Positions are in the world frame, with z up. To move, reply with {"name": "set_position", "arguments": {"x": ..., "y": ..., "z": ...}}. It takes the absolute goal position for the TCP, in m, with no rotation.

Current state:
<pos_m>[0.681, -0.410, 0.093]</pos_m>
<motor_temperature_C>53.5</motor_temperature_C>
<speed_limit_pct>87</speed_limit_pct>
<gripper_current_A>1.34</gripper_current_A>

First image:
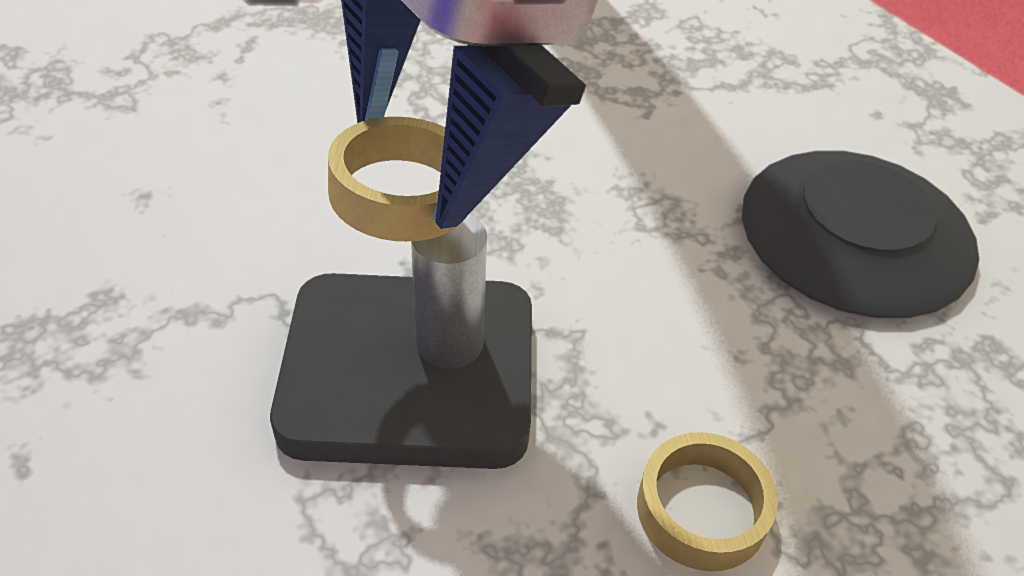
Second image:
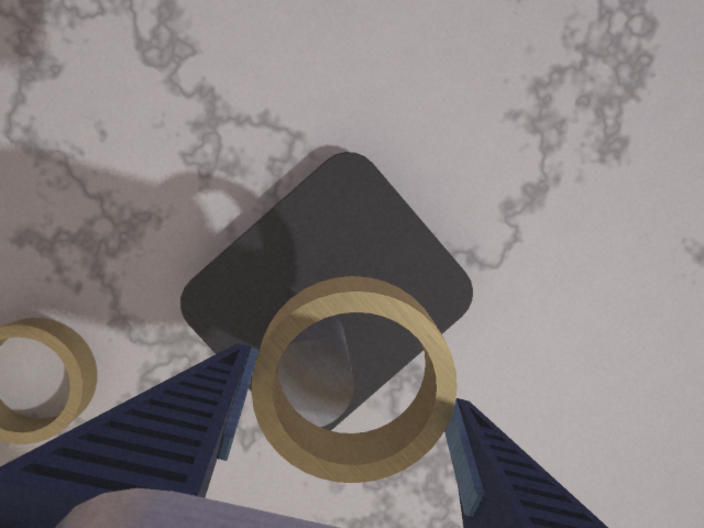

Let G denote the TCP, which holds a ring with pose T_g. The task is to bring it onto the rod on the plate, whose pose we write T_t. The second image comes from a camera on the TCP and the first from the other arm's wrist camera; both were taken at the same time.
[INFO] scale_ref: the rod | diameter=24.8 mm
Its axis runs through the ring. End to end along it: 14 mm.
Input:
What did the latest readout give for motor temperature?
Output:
53.5 C
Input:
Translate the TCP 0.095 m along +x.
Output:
{"name": "set_position", "arguments": {"x": 0.776, "y": -0.410, "z": 0.093}}
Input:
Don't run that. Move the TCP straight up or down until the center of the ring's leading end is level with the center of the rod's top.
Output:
{"name": "set_position", "arguments": {"x": 0.681, "y": -0.410, "z": 0.076}}
